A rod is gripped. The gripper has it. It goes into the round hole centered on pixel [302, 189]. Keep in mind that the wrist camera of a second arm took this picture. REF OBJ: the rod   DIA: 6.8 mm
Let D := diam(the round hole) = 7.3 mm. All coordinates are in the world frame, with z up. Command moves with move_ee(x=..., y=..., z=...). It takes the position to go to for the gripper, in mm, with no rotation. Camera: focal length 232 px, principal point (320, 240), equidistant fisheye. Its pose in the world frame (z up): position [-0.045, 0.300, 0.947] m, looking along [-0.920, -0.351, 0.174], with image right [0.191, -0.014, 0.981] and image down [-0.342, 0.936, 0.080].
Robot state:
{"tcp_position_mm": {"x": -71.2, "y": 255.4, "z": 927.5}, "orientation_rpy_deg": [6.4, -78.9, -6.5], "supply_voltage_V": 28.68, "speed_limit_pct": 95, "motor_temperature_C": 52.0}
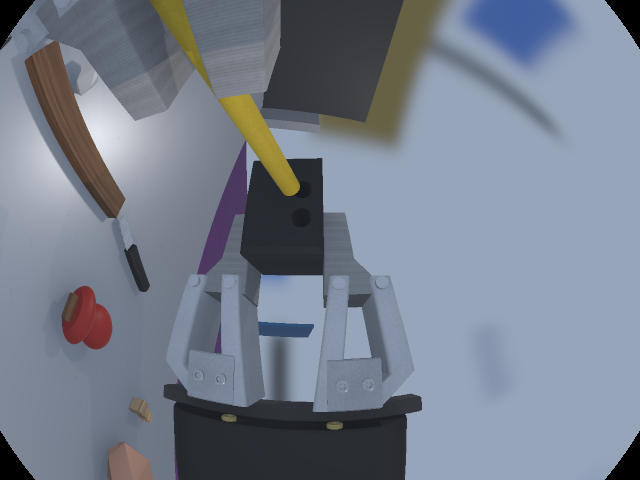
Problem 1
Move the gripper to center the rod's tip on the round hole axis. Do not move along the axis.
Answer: move_ee(x=-70.4, y=255.5, z=931.4)
